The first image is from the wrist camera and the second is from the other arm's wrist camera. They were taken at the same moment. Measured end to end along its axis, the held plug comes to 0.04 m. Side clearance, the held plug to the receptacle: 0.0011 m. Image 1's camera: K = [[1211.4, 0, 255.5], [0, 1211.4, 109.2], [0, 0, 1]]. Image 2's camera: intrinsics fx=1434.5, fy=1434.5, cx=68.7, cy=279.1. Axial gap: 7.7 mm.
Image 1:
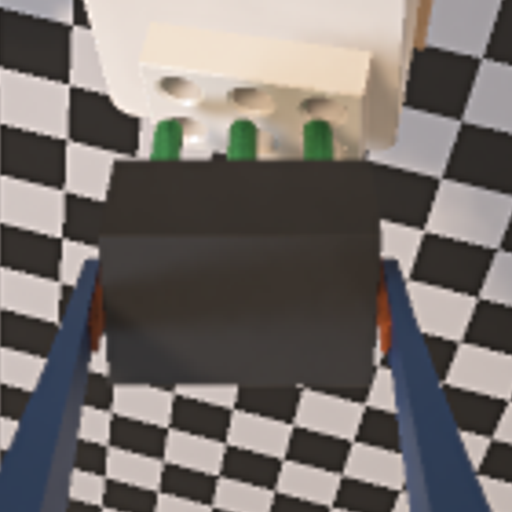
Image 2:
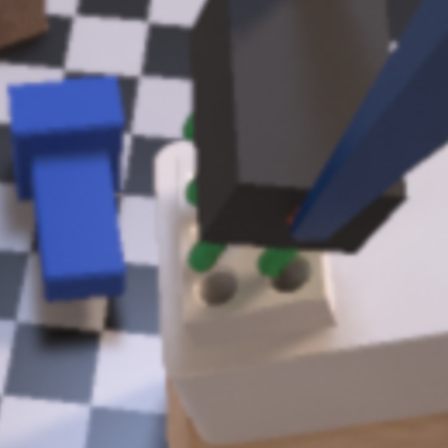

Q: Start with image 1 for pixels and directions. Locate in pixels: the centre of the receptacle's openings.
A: (253, 121)

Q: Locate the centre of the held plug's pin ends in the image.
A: (243, 163)

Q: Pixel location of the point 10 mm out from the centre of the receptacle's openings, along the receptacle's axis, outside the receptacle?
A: (240, 172)

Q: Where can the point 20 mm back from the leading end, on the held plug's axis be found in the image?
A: (242, 230)

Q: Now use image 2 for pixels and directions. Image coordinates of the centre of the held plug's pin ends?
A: (231, 197)

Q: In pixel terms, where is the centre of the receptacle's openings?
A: (247, 223)

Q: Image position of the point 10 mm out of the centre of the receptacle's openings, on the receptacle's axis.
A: (234, 188)

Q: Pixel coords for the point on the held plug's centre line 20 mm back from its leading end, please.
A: (269, 142)

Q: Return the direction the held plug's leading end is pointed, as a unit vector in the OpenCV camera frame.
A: [-0.19, 0.38, 0.90]

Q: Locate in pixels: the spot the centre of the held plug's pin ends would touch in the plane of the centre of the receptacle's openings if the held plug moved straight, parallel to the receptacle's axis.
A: (241, 224)

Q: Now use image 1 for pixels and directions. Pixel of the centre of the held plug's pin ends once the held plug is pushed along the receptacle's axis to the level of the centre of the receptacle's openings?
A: (252, 124)

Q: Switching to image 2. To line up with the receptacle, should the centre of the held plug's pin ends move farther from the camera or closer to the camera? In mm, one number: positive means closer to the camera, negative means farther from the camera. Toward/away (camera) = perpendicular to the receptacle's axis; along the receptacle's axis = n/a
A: 0.3

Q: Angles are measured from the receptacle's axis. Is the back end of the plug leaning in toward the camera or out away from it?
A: toward

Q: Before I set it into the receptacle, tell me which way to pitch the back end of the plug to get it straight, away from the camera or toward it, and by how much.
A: Away from the camera by 20°

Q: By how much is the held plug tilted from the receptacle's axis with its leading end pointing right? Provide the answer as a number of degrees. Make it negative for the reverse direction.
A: -25

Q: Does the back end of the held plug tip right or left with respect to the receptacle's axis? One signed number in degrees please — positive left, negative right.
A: -25

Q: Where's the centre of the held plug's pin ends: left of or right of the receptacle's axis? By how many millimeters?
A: 0.9 mm left

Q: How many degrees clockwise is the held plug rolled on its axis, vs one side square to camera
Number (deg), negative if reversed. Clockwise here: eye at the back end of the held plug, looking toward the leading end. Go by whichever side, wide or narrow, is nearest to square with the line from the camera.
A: -33

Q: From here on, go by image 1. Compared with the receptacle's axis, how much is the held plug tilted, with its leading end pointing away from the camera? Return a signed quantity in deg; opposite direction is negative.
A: 31

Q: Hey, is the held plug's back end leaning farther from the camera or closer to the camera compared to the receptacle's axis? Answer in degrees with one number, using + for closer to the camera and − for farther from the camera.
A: 31
